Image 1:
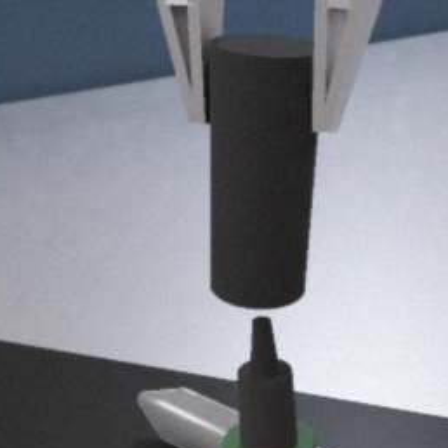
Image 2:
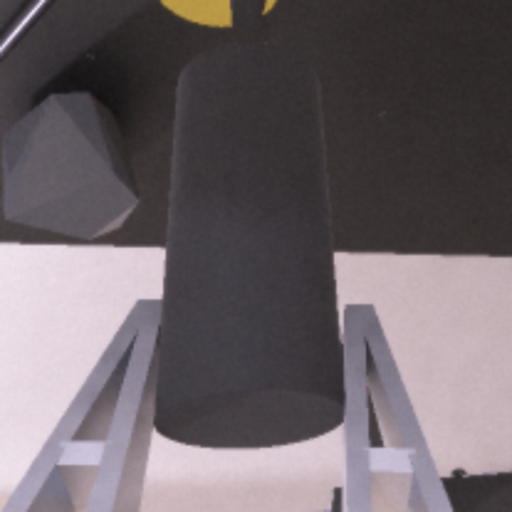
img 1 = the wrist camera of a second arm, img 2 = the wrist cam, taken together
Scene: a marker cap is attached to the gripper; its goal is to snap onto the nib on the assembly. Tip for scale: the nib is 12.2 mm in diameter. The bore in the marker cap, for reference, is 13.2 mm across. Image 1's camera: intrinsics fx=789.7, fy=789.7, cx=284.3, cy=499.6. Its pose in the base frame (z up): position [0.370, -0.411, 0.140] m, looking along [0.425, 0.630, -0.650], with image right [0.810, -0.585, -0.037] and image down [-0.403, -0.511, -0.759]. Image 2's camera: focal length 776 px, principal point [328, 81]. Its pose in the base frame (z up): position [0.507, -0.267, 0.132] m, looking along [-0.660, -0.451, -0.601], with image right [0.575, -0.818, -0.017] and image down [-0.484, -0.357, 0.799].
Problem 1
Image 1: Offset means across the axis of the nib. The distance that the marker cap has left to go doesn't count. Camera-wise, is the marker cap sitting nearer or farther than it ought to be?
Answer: nearer
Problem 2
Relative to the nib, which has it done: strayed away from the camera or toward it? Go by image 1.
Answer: toward
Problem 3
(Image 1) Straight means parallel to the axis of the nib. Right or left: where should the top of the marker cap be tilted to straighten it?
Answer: left
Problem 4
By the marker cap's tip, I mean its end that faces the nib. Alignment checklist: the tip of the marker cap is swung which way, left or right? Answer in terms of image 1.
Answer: left
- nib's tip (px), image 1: [261, 320]
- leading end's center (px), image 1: [257, 289]
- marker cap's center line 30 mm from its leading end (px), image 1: [265, 104]
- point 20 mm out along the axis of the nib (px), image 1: [255, 213]
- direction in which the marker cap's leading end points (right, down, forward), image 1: [-0.06, 0.77, 0.64]
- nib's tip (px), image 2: [245, 22]
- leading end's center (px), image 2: [249, 87]
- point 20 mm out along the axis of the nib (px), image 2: [230, 163]
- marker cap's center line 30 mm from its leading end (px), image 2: [250, 332]
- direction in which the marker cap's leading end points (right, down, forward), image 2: [-0.07, -0.77, 0.64]
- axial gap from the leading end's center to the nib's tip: 0.0077 m
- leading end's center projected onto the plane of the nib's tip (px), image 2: [254, 38]
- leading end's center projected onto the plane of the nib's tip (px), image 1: [260, 328]
